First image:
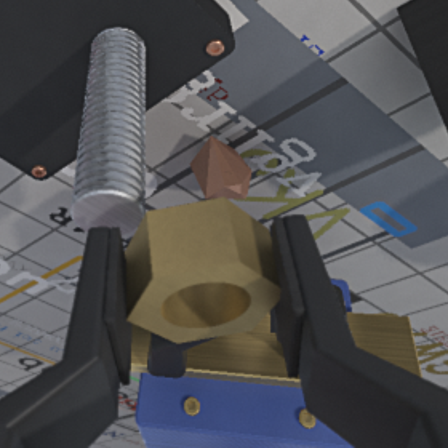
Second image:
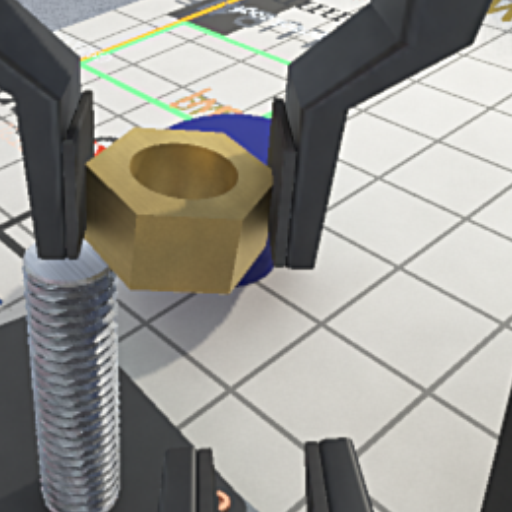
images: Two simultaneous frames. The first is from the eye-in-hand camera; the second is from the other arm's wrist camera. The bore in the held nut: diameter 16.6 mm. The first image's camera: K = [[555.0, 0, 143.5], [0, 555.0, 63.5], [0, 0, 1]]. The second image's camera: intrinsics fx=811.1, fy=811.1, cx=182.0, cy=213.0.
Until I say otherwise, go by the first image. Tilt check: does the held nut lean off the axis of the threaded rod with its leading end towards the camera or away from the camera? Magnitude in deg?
1° towards

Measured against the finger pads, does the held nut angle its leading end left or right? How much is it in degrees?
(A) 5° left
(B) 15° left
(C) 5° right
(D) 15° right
A

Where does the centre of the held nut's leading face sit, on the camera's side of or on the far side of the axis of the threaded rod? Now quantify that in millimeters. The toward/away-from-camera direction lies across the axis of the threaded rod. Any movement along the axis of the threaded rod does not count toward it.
1 mm to the far side

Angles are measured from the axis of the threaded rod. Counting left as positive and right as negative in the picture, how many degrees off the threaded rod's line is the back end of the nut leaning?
-5°

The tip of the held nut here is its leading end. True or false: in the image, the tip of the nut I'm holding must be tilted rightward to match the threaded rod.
True
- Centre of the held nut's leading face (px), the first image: [194, 240]
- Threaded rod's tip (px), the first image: [107, 215]
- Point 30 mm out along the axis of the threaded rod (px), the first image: [97, 367]
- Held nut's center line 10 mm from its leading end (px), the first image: [202, 287]
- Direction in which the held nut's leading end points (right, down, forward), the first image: [-0.08, -0.63, 0.77]
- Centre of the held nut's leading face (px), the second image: [174, 242]
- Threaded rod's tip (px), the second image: [69, 255]
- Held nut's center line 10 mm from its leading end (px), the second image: [181, 189]
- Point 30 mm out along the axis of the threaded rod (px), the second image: [61, 87]
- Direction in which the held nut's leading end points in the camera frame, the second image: [-0.11, 0.83, 0.55]
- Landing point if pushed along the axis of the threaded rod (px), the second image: [173, 269]
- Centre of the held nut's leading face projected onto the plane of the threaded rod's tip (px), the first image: [193, 218]
